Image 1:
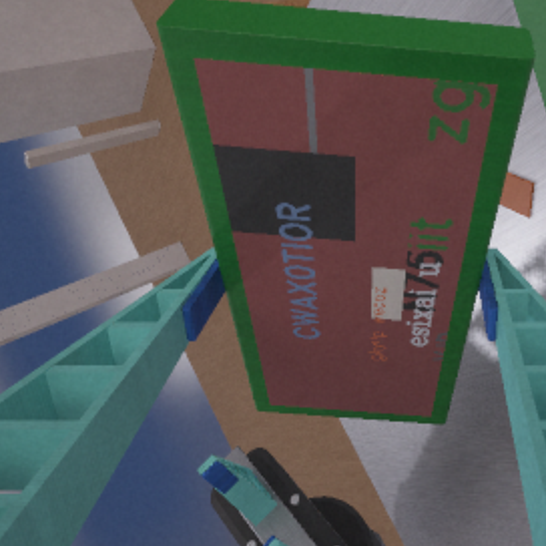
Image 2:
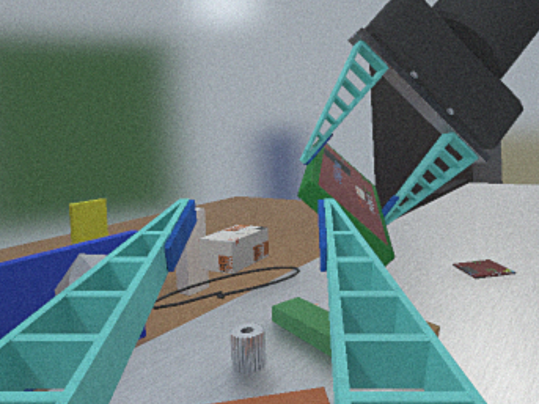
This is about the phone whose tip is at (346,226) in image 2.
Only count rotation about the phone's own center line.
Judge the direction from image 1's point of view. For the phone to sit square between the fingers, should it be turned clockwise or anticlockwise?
anticlockwise

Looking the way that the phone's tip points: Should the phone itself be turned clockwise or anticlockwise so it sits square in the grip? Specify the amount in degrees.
2° anticlockwise
